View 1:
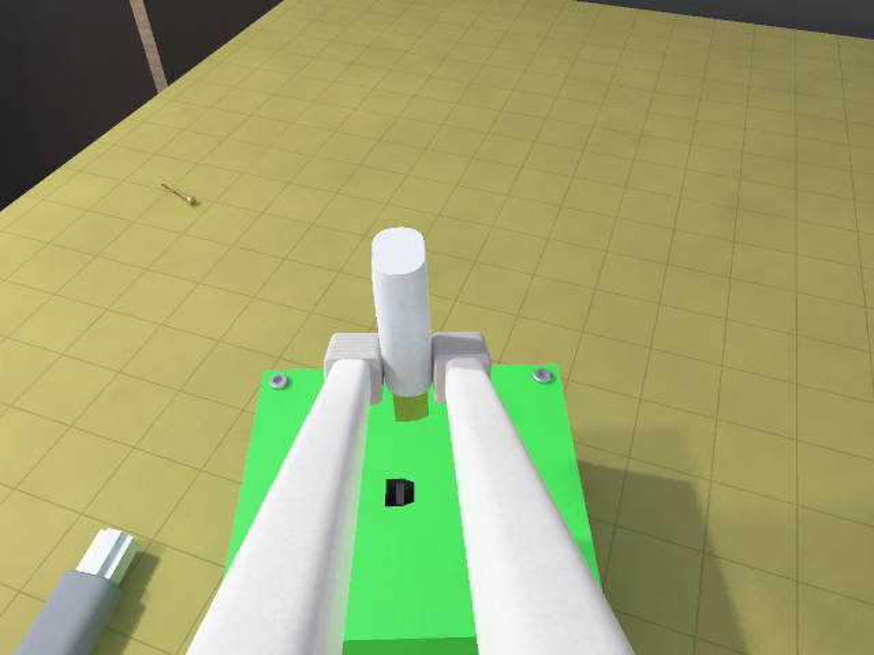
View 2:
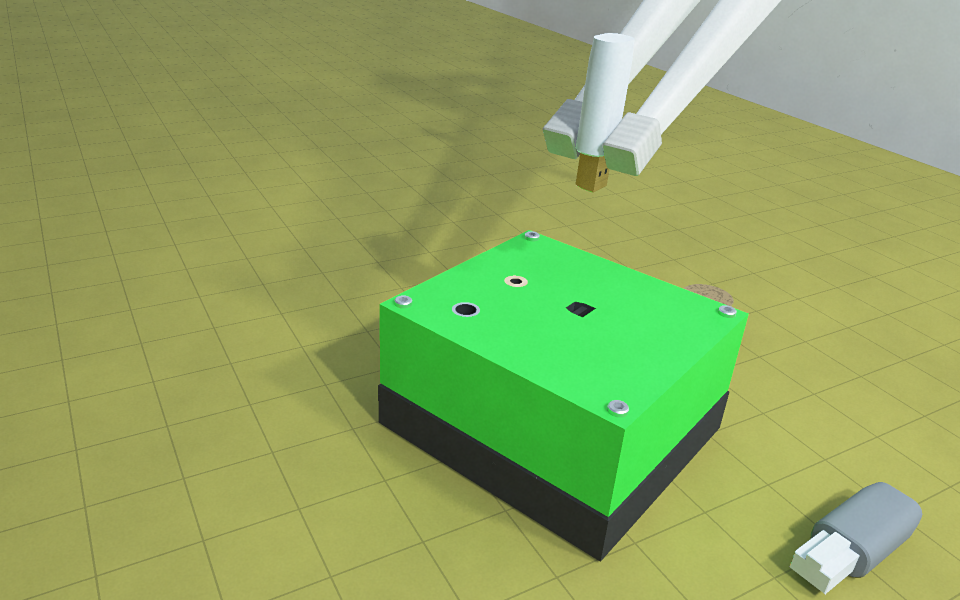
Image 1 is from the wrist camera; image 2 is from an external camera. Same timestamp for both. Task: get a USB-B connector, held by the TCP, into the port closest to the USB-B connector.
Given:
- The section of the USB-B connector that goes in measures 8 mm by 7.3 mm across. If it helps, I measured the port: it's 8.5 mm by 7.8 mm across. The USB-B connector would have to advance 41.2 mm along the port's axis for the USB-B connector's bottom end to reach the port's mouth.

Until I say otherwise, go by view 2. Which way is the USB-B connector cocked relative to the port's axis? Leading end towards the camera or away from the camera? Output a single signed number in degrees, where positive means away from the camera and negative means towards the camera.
1
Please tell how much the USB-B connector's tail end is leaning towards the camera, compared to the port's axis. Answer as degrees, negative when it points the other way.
1
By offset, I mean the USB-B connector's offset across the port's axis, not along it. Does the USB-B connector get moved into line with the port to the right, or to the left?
right
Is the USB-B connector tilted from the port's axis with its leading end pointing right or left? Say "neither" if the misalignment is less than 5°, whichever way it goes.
neither
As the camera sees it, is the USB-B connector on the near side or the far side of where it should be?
the far side
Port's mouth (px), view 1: [400, 492]
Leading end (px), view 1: [412, 407]
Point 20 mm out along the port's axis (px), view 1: [396, 449]
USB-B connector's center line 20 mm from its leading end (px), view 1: [406, 346]
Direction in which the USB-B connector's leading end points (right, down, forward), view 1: [0.03, 0.70, 0.72]
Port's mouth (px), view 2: [579, 308]
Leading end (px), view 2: [589, 186]
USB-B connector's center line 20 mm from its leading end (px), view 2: [600, 124]
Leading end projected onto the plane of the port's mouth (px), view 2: [574, 300]
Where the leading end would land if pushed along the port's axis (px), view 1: [416, 503]
